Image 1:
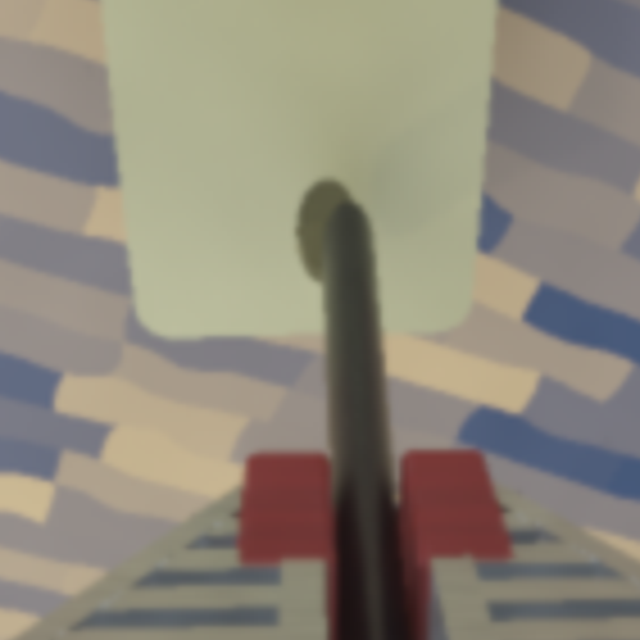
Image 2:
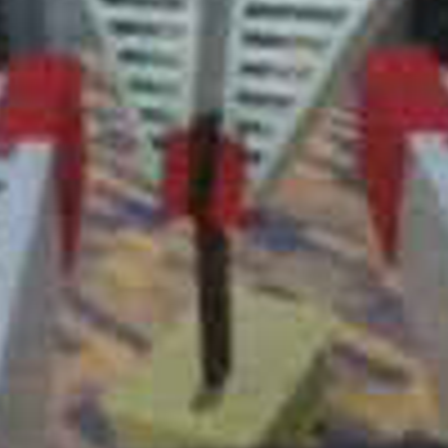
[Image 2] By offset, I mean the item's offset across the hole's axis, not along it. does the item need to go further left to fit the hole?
yes
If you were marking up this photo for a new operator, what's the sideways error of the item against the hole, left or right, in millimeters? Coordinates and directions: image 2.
Right, 2.8 mm
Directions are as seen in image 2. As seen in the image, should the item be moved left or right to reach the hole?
Left
